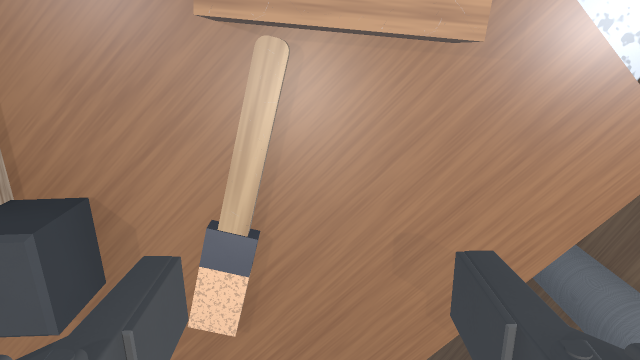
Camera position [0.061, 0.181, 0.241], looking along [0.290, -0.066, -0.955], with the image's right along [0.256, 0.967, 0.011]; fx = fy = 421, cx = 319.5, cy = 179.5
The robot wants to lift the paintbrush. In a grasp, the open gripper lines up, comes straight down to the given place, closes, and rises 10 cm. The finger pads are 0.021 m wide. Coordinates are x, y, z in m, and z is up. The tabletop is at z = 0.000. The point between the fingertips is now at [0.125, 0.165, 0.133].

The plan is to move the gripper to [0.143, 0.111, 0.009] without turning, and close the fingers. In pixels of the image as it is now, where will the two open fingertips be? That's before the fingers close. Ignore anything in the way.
[171, 221] and [303, 219]

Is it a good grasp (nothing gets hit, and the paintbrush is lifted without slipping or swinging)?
Yes.
